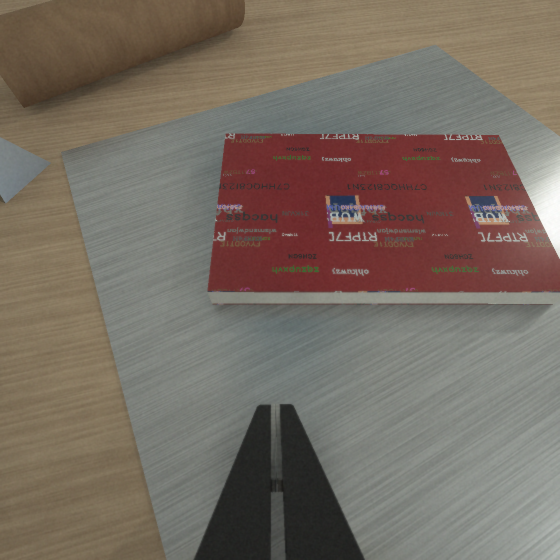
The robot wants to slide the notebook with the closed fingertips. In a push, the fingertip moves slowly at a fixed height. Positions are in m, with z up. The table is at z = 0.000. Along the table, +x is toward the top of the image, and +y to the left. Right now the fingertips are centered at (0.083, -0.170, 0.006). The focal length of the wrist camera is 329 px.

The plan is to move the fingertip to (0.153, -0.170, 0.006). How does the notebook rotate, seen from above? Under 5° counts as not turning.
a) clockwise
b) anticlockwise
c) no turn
a

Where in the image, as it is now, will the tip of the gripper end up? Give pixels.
(275, 242)

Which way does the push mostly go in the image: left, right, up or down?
up

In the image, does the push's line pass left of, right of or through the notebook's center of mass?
Left of it

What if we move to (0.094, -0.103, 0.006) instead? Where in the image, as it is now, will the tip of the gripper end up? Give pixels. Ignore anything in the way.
(91, 375)

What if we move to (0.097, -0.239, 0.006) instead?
(465, 370)

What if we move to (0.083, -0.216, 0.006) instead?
(407, 408)

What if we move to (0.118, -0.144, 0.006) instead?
(210, 314)

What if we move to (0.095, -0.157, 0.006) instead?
(241, 373)
